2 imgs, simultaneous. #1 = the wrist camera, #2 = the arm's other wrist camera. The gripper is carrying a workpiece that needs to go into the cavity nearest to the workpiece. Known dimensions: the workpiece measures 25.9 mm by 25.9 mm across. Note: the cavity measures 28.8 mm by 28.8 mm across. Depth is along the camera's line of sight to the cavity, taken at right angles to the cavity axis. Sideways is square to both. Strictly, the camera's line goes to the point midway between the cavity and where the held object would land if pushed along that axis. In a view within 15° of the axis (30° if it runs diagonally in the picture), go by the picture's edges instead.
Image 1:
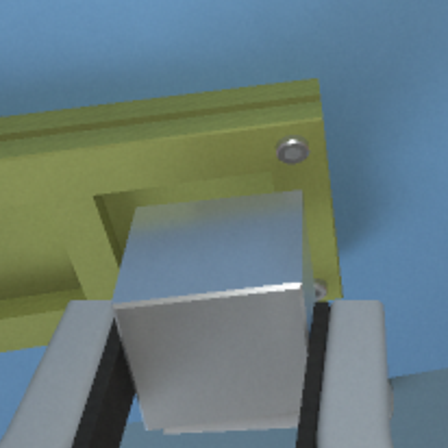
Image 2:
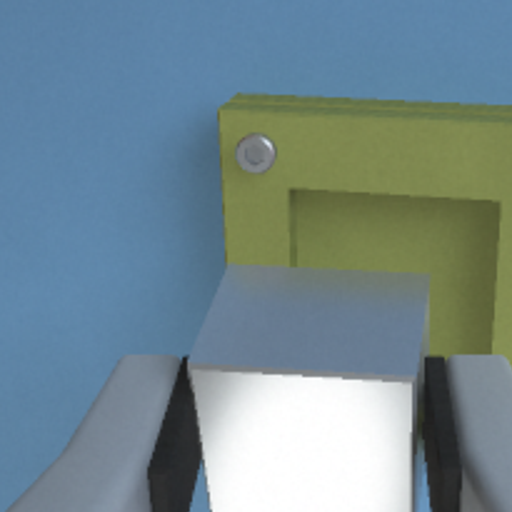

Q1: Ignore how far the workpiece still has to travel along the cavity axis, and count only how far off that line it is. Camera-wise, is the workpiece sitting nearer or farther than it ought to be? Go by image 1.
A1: nearer
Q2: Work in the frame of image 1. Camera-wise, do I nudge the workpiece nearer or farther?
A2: farther
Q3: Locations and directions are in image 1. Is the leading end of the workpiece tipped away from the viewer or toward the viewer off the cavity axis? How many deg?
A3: Away, 10 degrees
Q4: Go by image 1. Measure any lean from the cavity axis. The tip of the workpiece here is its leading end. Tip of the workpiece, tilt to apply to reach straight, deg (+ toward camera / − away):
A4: 10°
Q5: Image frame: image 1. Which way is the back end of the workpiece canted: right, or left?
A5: It's canted left.
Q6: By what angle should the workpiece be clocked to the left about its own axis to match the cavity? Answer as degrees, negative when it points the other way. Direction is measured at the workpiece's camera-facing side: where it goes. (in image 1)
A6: 0
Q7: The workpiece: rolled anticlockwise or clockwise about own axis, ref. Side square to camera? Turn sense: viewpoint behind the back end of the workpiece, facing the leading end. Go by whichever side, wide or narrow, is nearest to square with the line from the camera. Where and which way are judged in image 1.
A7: Anticlockwise
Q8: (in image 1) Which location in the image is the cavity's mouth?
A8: (197, 238)
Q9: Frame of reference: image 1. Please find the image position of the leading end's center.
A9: (231, 258)
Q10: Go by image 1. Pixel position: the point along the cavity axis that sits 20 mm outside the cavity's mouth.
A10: (194, 339)
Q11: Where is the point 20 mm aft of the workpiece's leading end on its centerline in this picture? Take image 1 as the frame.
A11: (221, 353)
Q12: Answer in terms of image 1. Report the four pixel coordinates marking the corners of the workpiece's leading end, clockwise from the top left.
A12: (140, 207), (299, 190), (313, 304), (167, 321)
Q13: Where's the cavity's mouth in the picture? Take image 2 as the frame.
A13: (391, 292)
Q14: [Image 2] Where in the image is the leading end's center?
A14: (332, 347)
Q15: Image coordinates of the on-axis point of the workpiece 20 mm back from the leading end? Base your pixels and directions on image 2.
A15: (308, 449)
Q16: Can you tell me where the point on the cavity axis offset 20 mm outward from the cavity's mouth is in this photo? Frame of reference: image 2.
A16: (366, 358)
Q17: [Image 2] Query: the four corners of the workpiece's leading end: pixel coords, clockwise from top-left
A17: (234, 265), (426, 274), (424, 422), (250, 411)
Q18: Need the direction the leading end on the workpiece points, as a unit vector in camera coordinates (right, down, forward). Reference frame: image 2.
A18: [0.13, -0.56, 0.82]
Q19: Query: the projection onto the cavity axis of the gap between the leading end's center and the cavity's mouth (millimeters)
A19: 8.9 mm
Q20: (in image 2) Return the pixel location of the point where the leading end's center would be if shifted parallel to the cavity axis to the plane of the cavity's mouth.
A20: (345, 318)
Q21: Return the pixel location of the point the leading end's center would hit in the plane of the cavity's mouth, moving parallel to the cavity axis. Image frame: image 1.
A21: (231, 215)
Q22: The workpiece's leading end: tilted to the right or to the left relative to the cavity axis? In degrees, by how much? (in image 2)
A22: Left, 6 degrees
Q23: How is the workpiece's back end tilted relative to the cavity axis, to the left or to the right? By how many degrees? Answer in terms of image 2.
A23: Right, 6 degrees
